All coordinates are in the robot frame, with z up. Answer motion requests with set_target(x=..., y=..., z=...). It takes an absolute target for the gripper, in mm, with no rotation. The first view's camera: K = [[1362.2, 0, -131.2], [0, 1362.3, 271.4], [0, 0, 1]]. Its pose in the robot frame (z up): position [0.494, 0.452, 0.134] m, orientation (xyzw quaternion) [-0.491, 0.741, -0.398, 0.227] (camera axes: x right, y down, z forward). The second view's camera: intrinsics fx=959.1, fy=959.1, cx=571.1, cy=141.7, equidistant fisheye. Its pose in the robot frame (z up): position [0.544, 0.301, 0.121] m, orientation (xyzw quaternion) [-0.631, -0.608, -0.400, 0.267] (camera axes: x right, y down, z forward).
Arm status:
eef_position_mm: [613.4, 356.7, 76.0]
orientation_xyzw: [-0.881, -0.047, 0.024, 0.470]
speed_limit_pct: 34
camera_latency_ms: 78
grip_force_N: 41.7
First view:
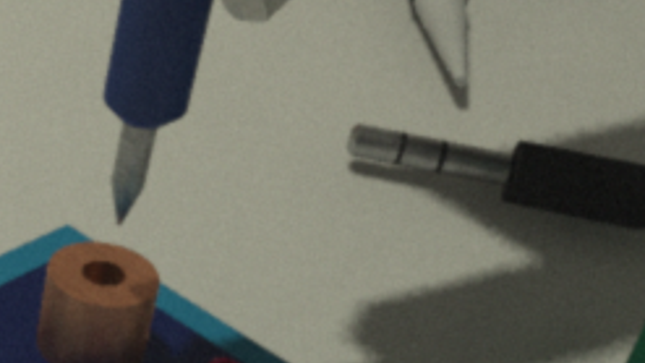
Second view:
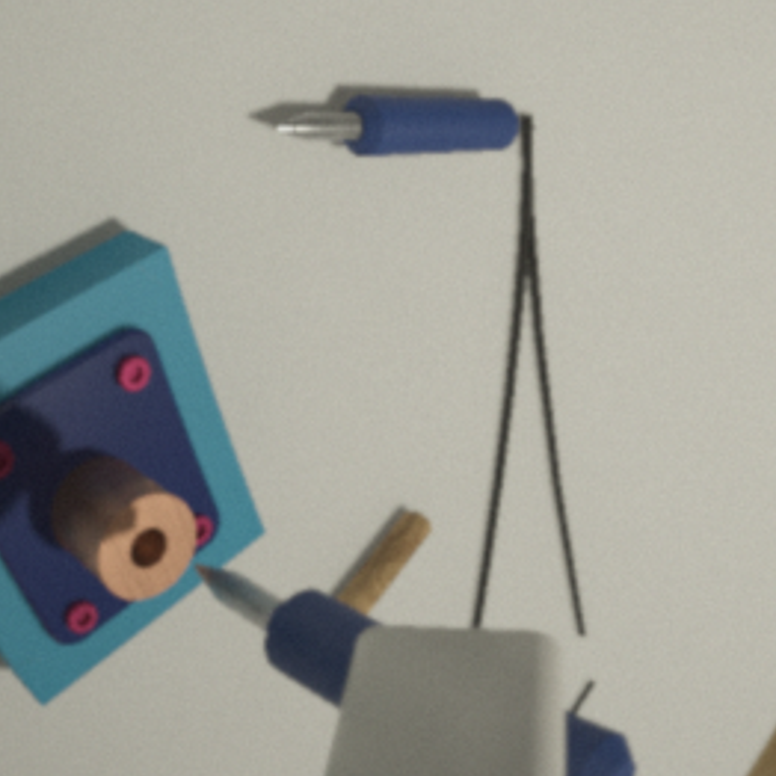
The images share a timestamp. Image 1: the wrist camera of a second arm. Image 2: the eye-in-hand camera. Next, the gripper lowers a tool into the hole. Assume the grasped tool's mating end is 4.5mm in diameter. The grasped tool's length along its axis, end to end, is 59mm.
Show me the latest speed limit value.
34%
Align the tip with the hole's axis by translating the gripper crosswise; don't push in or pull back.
set_target(x=615.6, y=355.9, z=76.0)
